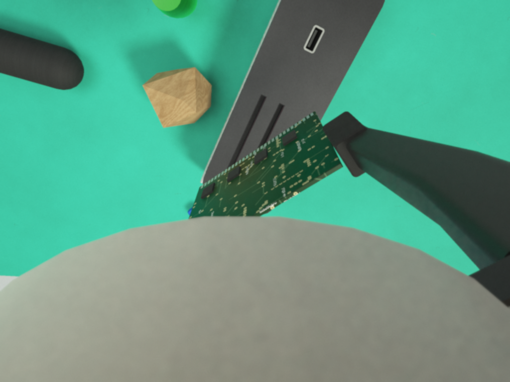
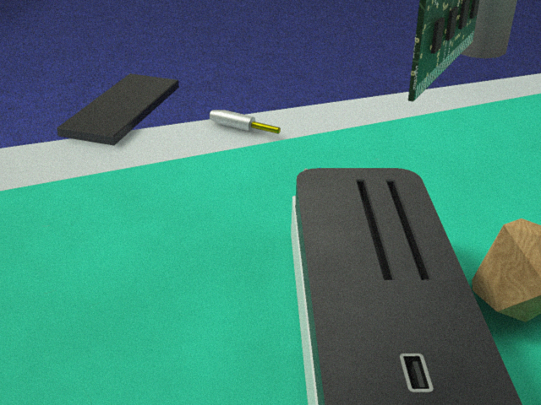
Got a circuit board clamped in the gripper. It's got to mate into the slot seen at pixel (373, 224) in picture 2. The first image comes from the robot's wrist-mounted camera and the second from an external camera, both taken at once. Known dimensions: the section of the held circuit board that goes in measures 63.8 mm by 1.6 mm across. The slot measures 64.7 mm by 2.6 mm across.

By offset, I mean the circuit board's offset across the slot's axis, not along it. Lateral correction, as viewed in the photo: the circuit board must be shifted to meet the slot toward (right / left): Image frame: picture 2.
Left

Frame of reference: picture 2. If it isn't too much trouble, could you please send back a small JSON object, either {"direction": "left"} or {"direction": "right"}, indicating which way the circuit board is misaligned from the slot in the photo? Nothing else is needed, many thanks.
{"direction": "right"}

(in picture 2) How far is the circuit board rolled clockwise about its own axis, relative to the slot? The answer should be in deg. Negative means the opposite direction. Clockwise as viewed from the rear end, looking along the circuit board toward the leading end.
30

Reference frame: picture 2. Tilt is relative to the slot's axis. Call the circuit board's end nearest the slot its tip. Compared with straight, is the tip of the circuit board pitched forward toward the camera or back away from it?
The tip is pitched forward toward the camera.

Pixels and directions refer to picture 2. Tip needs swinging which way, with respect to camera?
Away from the camera.

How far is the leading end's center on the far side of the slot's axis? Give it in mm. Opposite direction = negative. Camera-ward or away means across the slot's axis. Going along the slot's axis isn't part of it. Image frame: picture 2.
-14.7

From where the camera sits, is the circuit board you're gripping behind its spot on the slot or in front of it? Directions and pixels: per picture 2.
In front
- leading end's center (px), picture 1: [255, 152]
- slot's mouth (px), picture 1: [259, 150]
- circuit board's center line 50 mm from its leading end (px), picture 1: [252, 205]
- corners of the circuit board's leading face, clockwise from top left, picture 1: [201, 185], [312, 112], [314, 115], [203, 187]
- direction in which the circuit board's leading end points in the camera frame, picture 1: [0.02, -0.45, 0.89]
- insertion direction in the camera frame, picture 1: [0.00, -0.41, 0.91]
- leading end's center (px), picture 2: [444, 67]
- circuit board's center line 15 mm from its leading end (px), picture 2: [451, 16]
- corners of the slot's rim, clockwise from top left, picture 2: [357, 180], [363, 180], [392, 278], [385, 278]
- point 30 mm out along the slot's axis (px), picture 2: [381, 152]
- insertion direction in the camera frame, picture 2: [-0.01, 0.85, 0.53]
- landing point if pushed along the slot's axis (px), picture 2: [414, 253]
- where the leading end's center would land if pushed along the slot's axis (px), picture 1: [255, 117]

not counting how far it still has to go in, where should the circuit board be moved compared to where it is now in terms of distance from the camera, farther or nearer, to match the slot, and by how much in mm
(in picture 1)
farther, 21.5 mm

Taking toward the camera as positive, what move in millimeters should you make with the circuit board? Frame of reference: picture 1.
-21.5 mm

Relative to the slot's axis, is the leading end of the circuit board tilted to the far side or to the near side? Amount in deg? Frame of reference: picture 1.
near side, 3 degrees

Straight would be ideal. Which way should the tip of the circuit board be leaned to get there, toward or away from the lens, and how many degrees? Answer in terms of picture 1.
Away from the lens, 3°
